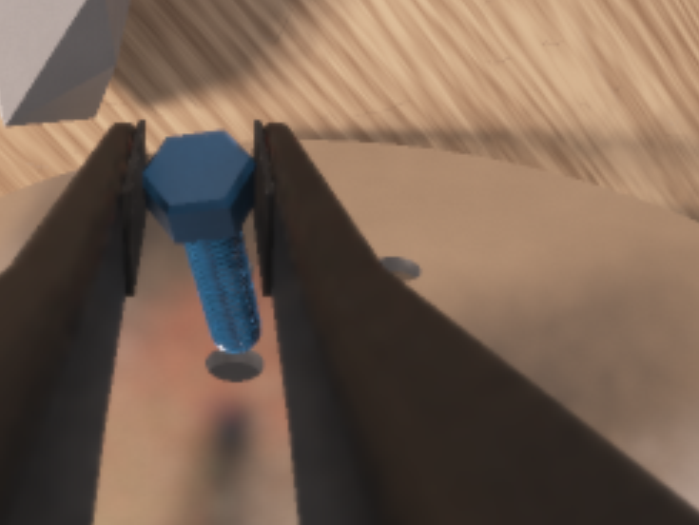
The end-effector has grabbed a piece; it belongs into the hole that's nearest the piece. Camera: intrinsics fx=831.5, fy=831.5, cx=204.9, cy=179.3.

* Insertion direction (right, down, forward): [0.00, 0.91, 0.40]
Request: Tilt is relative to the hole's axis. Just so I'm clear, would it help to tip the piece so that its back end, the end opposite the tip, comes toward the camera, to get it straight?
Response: No
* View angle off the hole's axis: 54°
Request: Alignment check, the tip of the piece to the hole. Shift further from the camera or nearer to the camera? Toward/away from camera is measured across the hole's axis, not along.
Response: Further
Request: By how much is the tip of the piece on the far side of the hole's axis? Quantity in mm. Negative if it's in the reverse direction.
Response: -1.9
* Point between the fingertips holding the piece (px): (199, 164)
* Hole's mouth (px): (235, 363)
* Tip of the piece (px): (236, 331)
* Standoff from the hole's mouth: 7.3 mm
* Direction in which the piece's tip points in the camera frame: [0.16, 0.65, 0.75]
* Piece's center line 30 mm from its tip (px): (205, 207)
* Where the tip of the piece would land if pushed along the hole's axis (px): (235, 370)
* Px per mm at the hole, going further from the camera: 3.9
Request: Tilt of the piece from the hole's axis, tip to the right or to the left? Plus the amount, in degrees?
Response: Right, 8°
